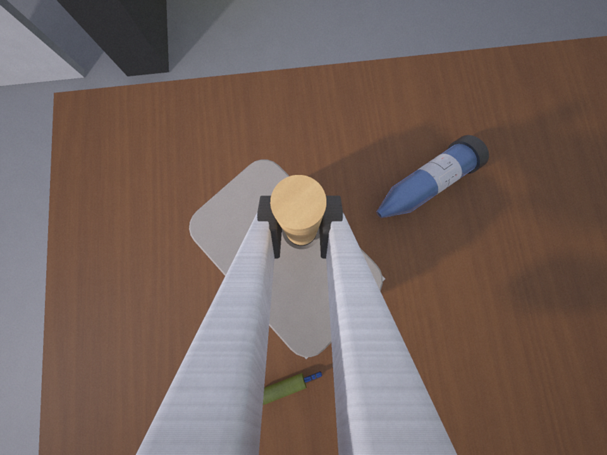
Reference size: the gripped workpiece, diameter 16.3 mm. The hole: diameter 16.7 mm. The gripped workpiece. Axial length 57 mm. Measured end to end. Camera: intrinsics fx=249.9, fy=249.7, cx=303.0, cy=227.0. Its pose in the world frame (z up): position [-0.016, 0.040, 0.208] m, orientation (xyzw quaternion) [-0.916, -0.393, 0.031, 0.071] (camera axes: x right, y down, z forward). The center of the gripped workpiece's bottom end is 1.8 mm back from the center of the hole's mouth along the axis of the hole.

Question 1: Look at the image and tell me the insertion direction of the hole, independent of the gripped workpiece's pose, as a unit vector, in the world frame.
[0.00, 0.00, -1.00]
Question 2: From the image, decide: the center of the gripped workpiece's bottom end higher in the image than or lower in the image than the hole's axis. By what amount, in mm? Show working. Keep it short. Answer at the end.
Tip at [301, 229], hole at [301, 229]
Gap along the axis ≈ 1.8 mm
Pushed straight in, it lands at [301, 229]
Its miss has a component of 0.1 px toward the top of the picture
Scale that way ≈ 1.88 px/mm
Offset = 0.1 / 1.88 = 0.1 mm
So: 0.1 mm higher
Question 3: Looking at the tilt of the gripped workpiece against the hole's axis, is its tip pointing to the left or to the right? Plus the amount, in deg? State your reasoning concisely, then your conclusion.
Tip at [301, 229]
50 mm back along its center line: [299, 207]
If it were straight, that would be at [300, 206]
The difference has a component of 1.2 px to the left
At about 3.13 px/mm, that's 1.2 / 3.13 = 0.4 mm
Its top leans asin(0.4 / 50) = 0° that way
So: 0°
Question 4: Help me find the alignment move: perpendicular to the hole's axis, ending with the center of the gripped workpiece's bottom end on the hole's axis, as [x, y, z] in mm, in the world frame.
[0.0, 0.0, 0.0]
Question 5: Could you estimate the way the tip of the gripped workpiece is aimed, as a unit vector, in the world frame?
[0.00, 0.01, -1.00]
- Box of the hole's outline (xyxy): [285, 214, 317, 245]
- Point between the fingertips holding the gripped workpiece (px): [300, 210]
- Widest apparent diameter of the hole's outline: 32 px
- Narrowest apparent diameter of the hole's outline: 31 px
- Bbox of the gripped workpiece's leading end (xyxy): [285, 213, 317, 244]
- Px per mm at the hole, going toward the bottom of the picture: 1.9
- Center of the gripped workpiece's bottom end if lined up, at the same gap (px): [301, 229]
